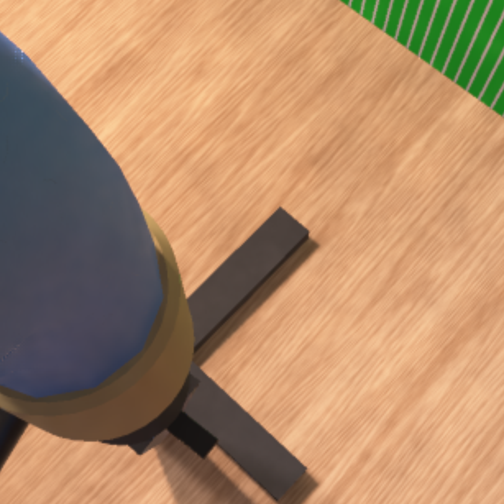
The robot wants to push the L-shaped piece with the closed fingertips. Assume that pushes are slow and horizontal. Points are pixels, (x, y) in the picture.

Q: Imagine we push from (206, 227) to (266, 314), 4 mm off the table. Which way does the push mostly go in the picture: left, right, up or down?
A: down

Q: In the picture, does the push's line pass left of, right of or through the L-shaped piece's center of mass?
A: Right of it

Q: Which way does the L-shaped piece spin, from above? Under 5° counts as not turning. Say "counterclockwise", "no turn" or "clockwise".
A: clockwise
